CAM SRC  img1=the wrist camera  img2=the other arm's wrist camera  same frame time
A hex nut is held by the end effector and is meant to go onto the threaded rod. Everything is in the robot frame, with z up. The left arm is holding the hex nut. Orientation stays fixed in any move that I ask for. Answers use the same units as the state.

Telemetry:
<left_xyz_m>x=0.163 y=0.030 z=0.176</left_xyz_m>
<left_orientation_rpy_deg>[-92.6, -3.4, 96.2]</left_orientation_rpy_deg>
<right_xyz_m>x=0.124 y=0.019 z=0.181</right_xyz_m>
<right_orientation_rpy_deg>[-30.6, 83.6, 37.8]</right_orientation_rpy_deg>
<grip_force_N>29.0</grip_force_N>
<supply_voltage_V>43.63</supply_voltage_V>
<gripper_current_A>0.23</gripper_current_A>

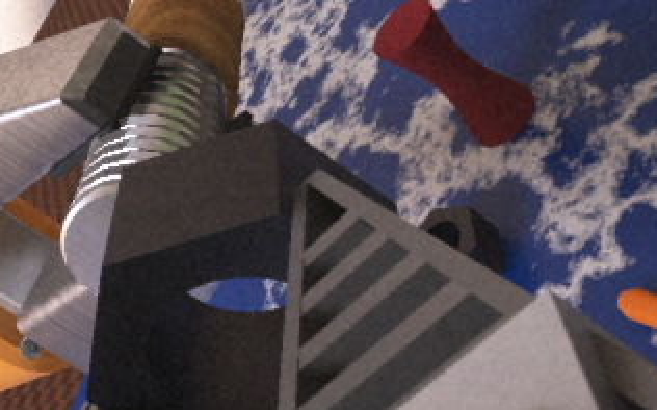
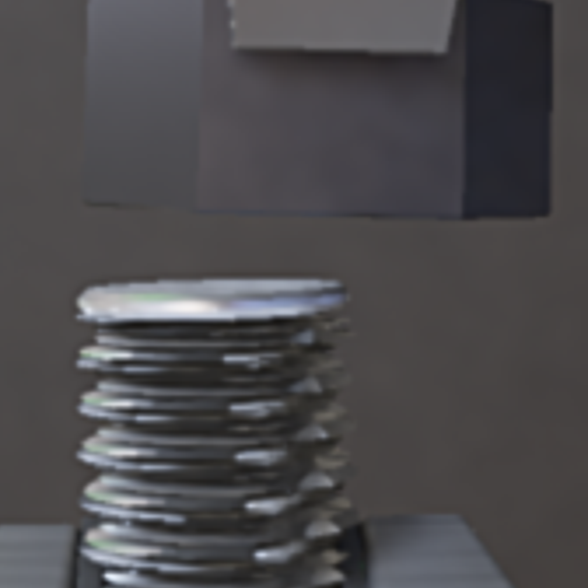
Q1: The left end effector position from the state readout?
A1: x=0.163 y=0.030 z=0.176
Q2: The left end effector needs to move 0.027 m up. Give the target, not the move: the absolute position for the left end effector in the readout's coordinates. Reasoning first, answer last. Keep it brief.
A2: Now at x=0.163 y=0.030 z=0.176
Move by x=0.000 y=0.000 z=0.027
x: 0.163 + 0.000 = 0.163
y: 0.030 + 0.000 = 0.030
z: 0.176 + 0.027 = 0.203
=> x=0.163 y=0.030 z=0.203
